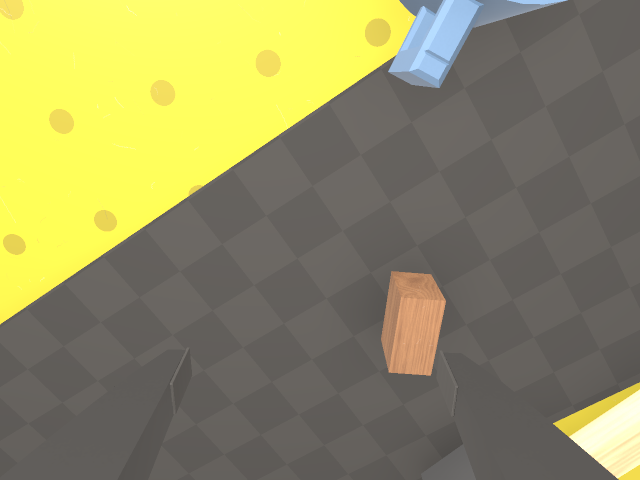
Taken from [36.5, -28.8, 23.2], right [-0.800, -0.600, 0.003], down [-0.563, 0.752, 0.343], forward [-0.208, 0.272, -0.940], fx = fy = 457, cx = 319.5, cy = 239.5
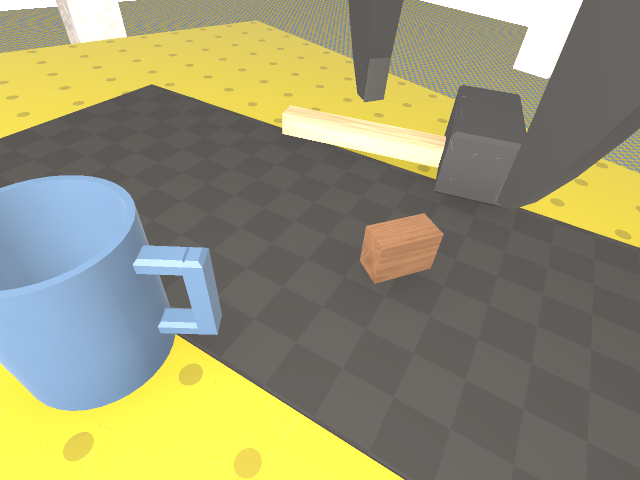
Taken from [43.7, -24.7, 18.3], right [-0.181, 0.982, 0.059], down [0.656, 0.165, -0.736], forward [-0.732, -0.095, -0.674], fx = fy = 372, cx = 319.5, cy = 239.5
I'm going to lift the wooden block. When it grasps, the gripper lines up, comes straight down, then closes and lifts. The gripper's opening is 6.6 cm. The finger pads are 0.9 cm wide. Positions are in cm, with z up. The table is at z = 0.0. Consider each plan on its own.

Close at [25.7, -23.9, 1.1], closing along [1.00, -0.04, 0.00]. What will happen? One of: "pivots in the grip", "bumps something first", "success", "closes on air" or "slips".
slips

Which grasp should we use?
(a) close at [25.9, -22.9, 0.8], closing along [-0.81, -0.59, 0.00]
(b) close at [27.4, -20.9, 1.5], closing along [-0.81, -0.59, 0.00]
(a)
